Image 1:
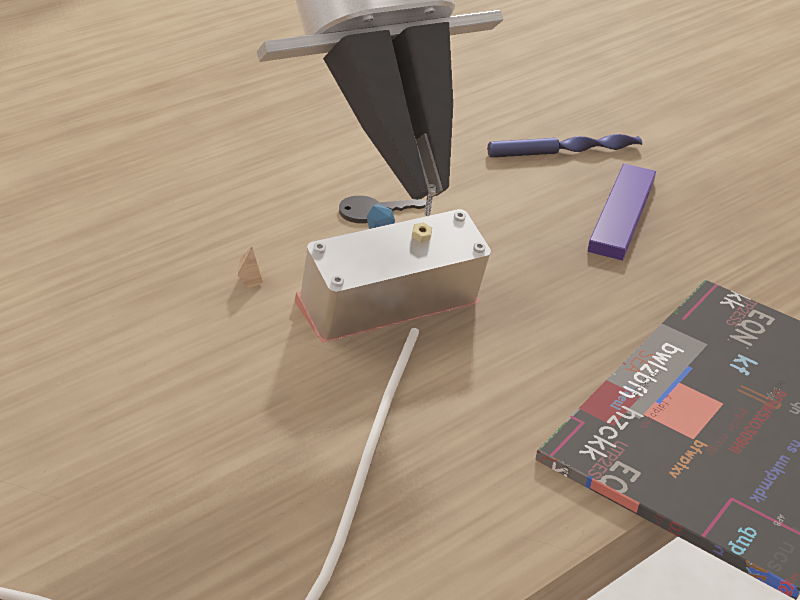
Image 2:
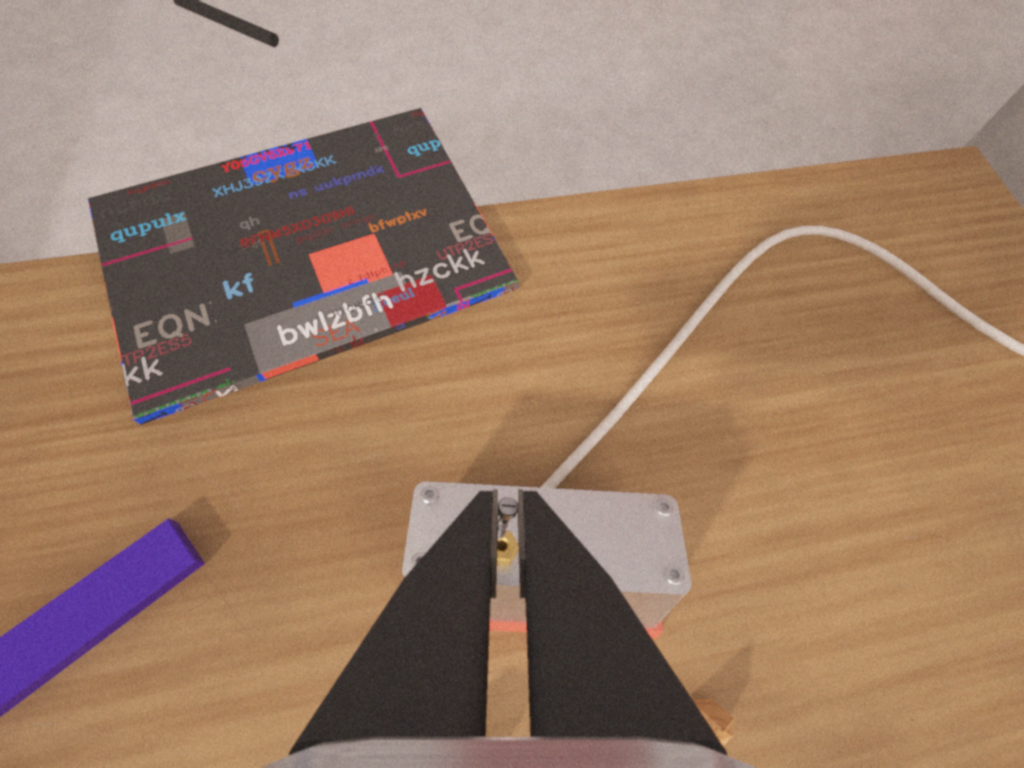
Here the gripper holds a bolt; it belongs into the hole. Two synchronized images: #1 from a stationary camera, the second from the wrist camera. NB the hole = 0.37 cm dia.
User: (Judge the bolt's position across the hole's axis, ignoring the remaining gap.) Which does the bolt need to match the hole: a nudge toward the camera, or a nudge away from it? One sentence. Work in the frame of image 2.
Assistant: It needs a nudge away from the camera.
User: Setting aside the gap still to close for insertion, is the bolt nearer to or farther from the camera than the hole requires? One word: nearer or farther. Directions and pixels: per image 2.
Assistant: nearer
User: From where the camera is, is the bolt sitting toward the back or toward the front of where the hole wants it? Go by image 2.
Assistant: front
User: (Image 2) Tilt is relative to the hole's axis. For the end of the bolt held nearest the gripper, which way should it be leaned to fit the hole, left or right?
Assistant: left
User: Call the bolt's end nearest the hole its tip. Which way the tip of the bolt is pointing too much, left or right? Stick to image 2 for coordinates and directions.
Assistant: It points too much to the left.
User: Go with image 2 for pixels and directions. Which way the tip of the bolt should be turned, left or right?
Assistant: It should be turned to the right.
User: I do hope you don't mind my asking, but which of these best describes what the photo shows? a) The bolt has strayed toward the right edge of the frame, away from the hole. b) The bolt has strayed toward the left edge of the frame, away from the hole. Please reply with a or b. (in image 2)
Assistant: b
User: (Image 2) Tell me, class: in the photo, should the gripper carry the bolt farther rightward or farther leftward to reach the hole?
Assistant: It should carry it farther rightward.
